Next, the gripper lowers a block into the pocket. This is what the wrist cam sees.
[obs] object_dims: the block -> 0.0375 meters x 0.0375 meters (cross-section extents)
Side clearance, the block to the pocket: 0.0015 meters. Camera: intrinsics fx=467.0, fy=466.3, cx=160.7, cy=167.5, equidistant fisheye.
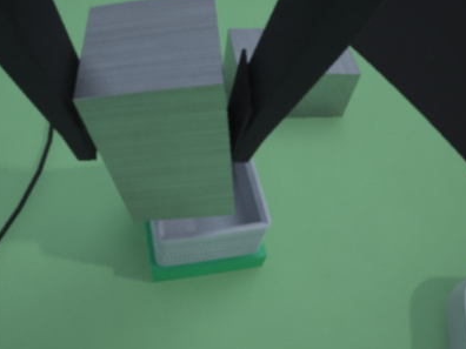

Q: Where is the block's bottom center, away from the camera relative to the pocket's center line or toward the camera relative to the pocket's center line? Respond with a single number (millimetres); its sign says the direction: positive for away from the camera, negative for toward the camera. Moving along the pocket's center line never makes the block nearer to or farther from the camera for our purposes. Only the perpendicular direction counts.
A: -7.2

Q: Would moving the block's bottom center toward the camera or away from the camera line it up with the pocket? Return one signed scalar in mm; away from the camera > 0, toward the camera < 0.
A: 7.2

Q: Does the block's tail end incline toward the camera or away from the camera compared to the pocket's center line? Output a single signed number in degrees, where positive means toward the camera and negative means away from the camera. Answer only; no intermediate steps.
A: 3

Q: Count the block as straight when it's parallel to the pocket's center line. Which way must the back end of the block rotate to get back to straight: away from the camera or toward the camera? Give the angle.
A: Away from the camera, 3°

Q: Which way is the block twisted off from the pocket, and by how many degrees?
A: Clockwise, 9°

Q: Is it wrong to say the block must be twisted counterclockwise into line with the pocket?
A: No

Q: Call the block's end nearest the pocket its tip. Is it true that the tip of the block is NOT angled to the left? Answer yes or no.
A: yes

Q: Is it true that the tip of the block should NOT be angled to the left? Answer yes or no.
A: no

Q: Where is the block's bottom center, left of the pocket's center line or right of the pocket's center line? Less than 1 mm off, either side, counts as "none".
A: left

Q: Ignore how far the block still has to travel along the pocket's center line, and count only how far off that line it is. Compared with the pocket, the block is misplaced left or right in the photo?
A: Left

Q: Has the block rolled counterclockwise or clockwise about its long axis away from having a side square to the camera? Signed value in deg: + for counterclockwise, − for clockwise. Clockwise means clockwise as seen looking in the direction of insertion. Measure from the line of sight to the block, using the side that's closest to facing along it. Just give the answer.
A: -11

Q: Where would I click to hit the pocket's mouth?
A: (205, 184)

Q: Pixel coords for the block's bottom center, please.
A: (183, 175)

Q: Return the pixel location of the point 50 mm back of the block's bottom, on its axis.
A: (161, 89)

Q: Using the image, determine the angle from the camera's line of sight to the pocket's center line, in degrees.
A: 32°

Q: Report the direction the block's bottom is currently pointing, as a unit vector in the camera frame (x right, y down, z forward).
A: [0.17, 0.53, 0.83]

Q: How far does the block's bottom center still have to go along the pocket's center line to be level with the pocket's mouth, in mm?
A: 16.1 mm

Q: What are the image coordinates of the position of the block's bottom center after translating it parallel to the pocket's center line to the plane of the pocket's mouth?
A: (181, 196)
